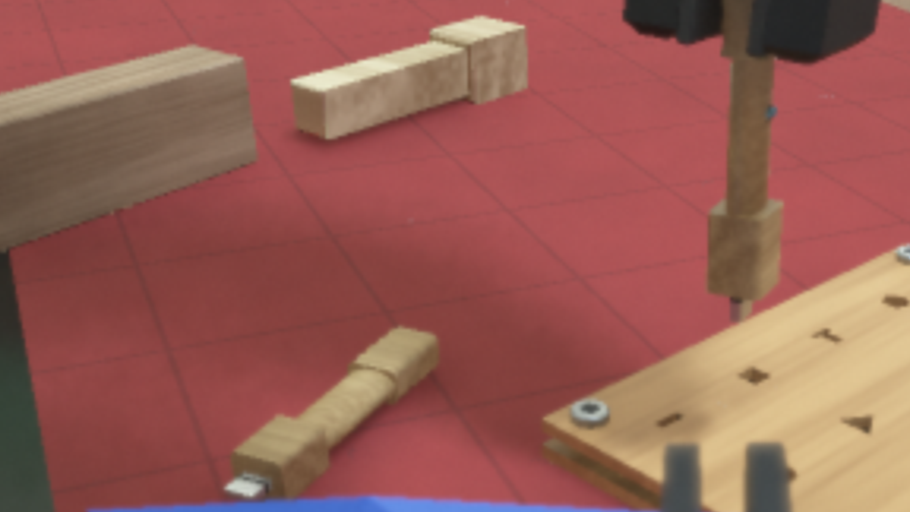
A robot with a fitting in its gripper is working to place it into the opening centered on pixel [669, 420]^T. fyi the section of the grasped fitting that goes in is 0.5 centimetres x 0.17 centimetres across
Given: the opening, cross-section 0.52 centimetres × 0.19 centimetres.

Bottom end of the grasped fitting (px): (741, 316)
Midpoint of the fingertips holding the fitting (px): (750, 40)
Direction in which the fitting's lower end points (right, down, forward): [0.01, 0.86, 0.51]
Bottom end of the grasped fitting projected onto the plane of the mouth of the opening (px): (730, 438)
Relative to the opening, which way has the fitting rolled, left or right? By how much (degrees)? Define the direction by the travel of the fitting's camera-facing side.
Unclear from this view: somewhere between 10° right and 55° right. A closer look or another angle would help.
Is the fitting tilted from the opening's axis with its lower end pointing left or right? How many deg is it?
2° right
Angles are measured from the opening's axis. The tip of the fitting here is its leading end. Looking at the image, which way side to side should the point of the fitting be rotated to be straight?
Left
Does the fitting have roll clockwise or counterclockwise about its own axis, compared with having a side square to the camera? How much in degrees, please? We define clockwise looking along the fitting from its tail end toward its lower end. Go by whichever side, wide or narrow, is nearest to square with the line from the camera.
Hard to tell from this view: somewhere between 35° clockwise and 9° counterclockwise. A closer look or another angle would help.
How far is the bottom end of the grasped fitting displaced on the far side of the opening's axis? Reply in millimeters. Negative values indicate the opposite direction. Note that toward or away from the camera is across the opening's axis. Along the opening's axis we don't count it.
-4.5
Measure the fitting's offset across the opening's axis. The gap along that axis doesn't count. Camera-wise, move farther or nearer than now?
Farther
